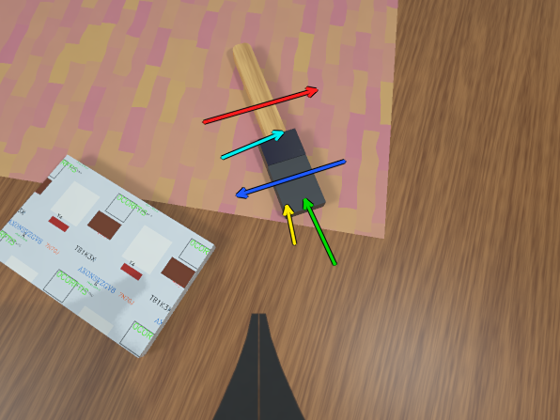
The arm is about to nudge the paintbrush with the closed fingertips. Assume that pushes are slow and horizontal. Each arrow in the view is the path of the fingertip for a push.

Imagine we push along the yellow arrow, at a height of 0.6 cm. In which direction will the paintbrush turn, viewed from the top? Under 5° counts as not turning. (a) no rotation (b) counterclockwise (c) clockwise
a
